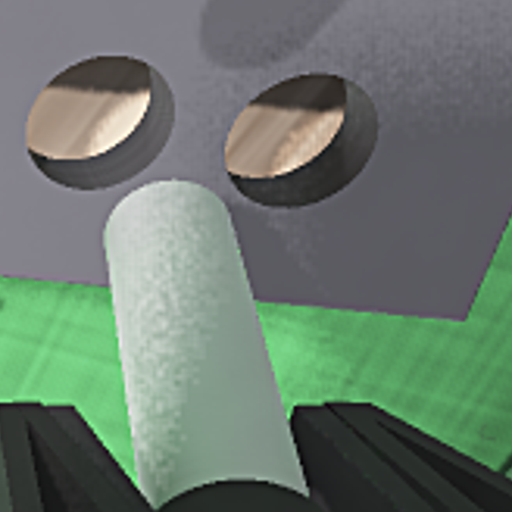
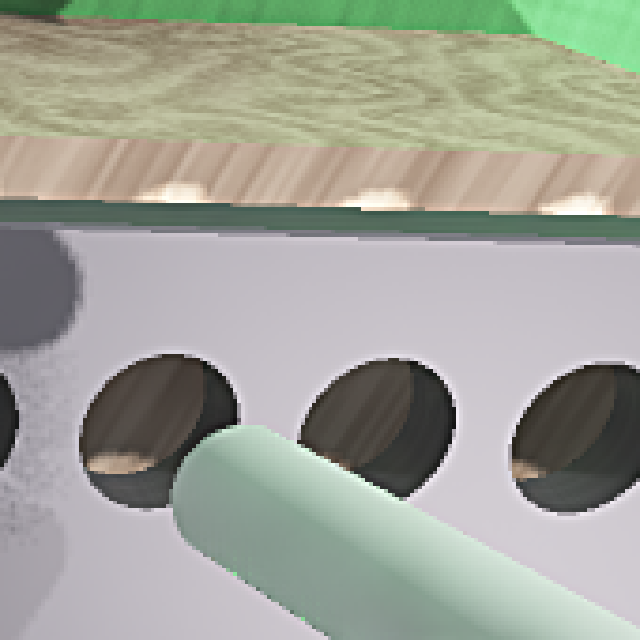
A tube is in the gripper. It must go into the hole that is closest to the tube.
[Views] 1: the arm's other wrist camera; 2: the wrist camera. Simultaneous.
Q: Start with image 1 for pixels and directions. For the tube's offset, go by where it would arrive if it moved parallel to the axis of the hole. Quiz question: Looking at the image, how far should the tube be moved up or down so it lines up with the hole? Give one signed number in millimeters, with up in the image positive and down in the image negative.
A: +2.6 mm

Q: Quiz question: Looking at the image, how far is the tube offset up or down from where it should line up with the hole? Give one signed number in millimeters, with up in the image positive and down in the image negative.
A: -2.6 mm

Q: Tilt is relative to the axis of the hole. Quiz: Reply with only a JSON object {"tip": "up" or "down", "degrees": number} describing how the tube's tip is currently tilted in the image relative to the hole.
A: {"tip": "up", "degrees": 2}

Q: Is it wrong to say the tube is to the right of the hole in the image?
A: No

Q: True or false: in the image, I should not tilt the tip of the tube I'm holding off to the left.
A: False

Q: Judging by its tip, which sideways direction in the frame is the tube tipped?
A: Right

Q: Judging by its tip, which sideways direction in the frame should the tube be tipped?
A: Left
